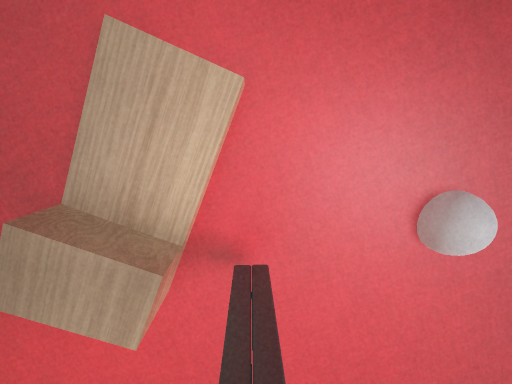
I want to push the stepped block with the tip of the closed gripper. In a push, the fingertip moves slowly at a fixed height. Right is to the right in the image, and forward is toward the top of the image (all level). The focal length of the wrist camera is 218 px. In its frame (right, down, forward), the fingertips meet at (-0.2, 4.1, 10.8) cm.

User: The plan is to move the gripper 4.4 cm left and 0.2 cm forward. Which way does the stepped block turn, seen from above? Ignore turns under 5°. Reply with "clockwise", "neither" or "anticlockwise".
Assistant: clockwise
